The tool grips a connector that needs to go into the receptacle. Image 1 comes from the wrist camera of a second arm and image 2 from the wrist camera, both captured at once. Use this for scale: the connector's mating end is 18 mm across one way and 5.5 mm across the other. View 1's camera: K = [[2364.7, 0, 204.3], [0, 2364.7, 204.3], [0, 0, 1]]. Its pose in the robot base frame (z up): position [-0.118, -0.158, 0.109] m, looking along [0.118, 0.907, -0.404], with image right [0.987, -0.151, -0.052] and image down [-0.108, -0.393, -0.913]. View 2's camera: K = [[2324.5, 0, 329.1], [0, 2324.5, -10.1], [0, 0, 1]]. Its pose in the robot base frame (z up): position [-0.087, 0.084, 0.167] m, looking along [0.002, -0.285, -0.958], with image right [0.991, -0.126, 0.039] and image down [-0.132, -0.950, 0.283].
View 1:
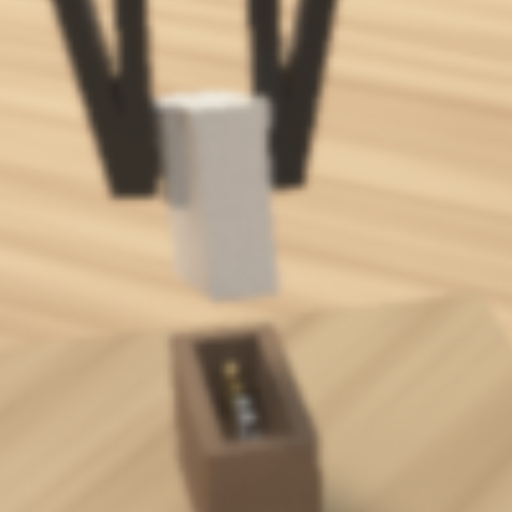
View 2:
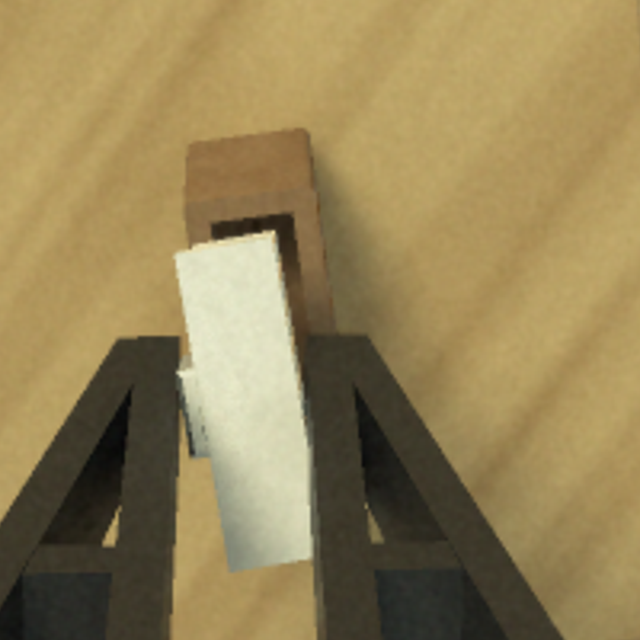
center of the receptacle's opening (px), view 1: (241, 385)
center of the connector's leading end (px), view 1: (225, 286)
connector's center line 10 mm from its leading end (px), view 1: (214, 165)
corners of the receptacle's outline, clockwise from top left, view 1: (190, 340), (257, 333), (296, 434), (224, 443)
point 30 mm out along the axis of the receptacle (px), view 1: (223, 46)
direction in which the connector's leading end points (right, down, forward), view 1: [0.09, 0.99, 0.11]
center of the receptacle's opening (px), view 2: (268, 336)
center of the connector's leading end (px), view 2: (258, 369)
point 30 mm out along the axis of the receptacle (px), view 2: (276, 554)
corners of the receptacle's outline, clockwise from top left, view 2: (209, 222), (292, 211), (325, 446), (245, 457)
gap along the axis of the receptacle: 0.8 cm
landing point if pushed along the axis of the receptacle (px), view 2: (256, 316)
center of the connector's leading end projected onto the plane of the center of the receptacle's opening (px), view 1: (230, 377)
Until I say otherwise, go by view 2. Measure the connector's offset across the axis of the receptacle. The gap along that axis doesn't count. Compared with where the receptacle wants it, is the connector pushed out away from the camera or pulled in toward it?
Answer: Pulled in
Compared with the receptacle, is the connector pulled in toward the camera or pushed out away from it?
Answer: Pulled in
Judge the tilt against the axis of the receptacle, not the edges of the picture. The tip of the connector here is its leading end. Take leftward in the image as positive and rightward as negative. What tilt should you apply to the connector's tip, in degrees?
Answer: 1.7°
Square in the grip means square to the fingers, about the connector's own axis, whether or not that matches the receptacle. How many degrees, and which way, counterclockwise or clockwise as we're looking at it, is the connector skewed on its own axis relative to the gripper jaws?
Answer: 9.7 degrees counterclockwise
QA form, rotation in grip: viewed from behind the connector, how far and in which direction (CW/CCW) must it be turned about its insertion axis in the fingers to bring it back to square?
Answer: 9.7° CW
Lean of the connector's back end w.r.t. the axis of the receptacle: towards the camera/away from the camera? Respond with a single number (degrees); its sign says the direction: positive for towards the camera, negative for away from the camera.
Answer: 17.7
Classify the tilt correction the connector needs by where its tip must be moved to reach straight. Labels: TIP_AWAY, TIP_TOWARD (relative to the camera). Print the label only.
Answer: TIP_TOWARD
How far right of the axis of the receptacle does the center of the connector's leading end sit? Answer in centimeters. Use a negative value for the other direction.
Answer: -0.1
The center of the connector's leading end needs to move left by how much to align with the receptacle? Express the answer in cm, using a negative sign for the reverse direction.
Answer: -0.1
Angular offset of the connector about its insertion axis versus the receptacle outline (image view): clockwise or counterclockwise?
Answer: counterclockwise
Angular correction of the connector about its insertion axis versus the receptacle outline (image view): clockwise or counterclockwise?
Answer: clockwise
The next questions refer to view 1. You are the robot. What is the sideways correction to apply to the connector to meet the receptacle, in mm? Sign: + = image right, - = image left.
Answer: +1 mm
